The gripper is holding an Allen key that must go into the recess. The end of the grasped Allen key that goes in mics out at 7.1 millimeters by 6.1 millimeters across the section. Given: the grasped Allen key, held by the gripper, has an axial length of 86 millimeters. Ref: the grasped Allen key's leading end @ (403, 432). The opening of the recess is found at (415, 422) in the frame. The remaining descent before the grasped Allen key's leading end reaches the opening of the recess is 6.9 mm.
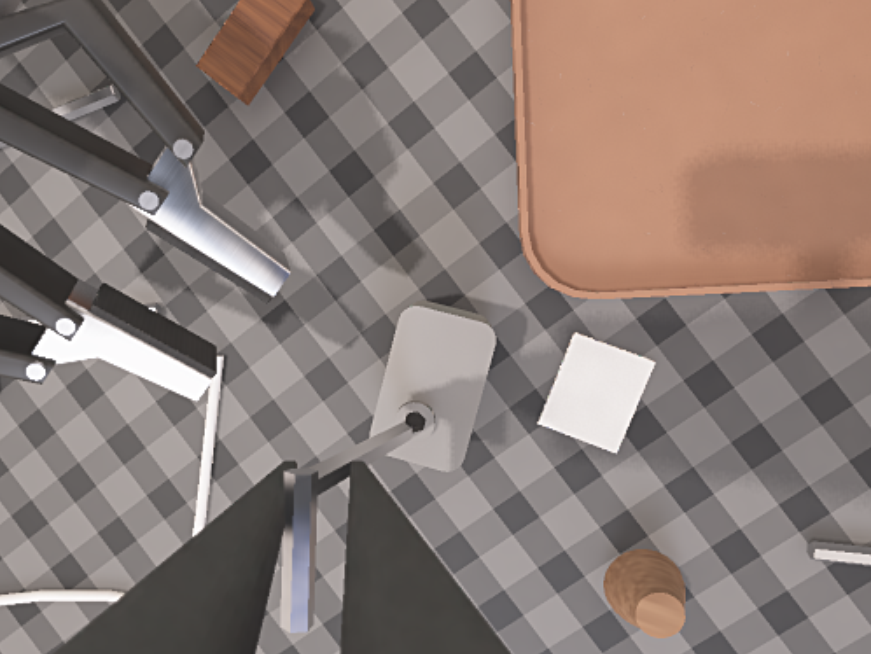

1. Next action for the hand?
Swing the Allen key's rear end 10 degrees right and 5 degrees down in the image, pivoting on its leading end. Turn it 14 degrees clockwise, as seen from its rear end. Move the Allen key 3 mm right and 2 mm up in the image. Then push it straight in.
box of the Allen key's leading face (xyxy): [395, 423, 411, 441]
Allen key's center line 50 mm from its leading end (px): (352, 460)
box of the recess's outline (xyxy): [404, 411, 425, 432]
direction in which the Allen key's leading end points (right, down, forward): [0.32, 0.01, 0.95]
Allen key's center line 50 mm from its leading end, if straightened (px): (386, 480)
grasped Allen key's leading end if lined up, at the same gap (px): (413, 426)
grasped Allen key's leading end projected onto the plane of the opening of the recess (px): (404, 427)
